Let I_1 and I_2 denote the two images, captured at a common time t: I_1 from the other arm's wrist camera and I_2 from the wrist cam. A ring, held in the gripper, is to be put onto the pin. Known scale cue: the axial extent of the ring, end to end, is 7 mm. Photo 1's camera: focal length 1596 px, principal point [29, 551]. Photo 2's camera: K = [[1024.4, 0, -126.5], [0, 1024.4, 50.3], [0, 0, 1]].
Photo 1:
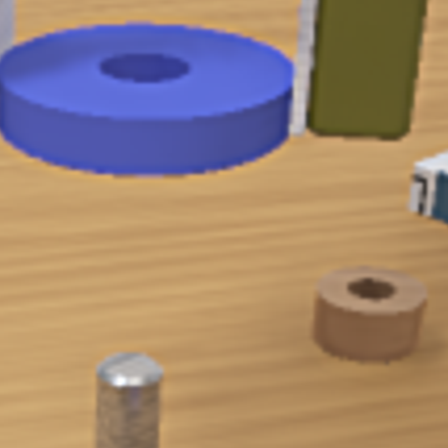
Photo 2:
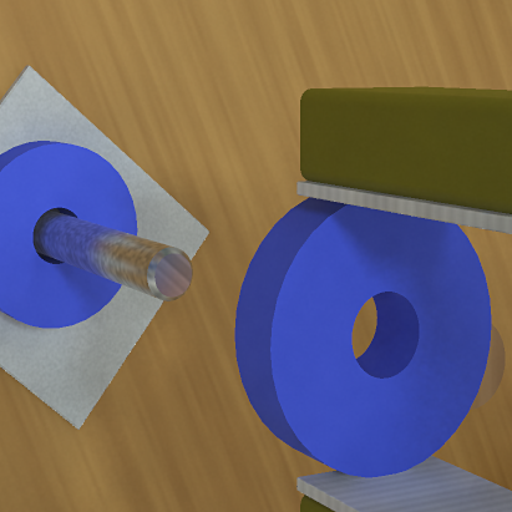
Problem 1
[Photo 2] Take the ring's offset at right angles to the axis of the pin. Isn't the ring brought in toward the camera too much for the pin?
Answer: No

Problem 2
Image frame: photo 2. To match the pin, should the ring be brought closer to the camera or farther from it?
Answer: Closer

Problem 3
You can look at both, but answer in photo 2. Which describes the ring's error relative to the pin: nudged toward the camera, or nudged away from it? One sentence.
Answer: It's nudged away from the camera.

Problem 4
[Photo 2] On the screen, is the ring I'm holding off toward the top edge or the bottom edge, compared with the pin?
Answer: top

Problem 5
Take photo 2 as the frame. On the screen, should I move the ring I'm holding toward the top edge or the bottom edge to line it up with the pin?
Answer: bottom
